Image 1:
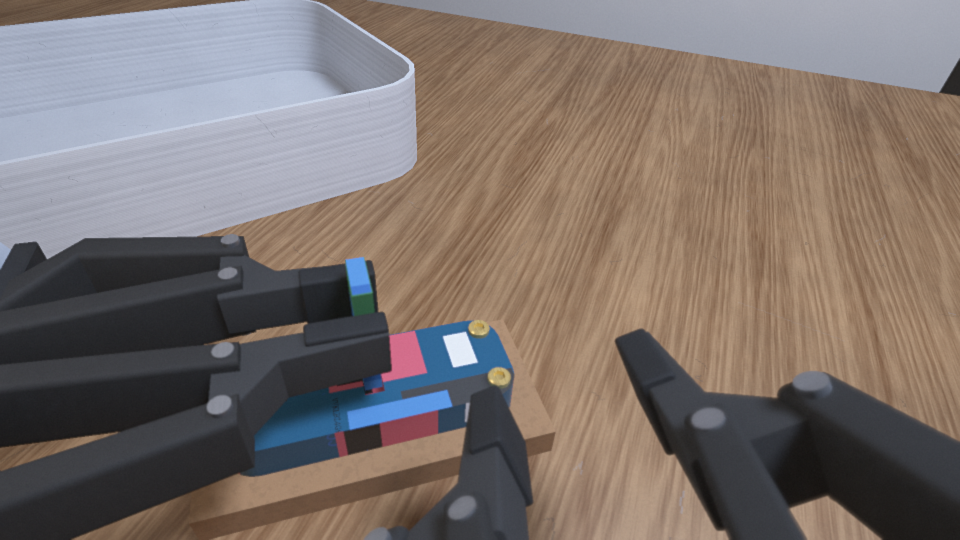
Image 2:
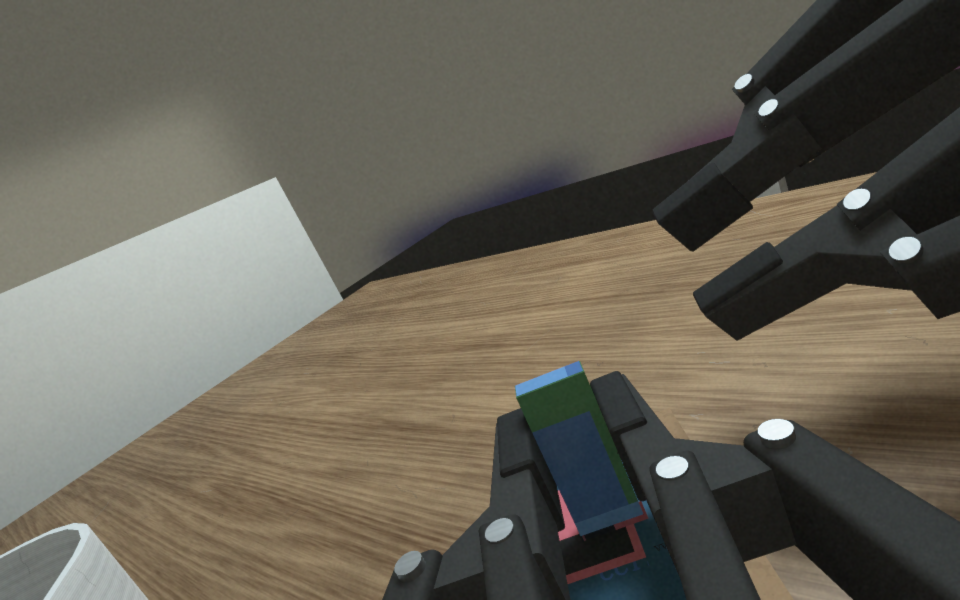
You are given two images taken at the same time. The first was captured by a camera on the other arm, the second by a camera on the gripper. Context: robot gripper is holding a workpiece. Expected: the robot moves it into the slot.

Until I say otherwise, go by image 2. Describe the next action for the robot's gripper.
It's lined up and straight, so slide it straight in.
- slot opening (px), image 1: (371, 373)
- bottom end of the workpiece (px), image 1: (370, 369)
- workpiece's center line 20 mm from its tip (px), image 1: (364, 321)
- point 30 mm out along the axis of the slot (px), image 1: (361, 297)
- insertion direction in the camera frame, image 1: [-0.05, 0.77, 0.64]
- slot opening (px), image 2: (612, 520)
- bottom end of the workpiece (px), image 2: (609, 517)
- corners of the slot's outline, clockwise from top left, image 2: (578, 523), (641, 500), (648, 518), (582, 541)
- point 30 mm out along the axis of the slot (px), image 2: (562, 408)
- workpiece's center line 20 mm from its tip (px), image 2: (577, 444)
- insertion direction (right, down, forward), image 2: [0.40, 0.87, 0.29]
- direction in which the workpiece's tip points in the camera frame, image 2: [0.40, 0.87, 0.29]
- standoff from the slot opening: 0.11 cm
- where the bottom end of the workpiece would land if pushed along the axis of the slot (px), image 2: (611, 521)
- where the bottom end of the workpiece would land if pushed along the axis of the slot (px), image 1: (370, 372)
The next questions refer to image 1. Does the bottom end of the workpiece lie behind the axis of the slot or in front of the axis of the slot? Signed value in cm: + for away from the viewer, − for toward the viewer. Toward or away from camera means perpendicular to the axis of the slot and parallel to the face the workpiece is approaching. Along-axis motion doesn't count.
0.03
